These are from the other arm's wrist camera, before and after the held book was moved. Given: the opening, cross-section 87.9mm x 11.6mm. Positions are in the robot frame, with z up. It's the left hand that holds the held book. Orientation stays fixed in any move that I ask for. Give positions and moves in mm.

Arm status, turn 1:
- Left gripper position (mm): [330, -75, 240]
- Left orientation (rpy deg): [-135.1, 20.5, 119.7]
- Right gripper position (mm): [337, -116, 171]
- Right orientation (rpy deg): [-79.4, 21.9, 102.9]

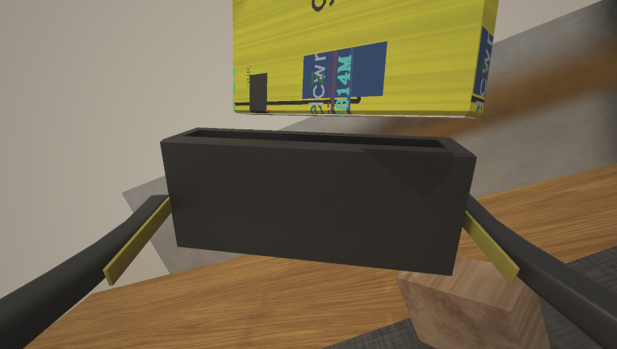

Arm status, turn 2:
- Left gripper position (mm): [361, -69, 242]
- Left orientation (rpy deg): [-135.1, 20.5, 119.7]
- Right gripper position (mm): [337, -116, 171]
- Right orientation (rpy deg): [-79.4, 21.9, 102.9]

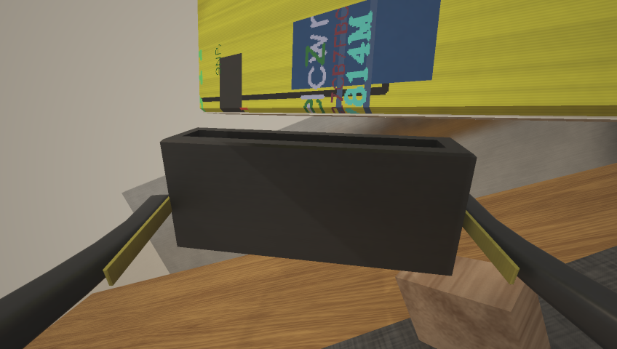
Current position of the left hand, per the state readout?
[361, -69, 242]
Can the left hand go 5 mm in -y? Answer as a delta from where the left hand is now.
[0, -5, 0]
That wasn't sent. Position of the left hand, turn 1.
[330, -75, 240]
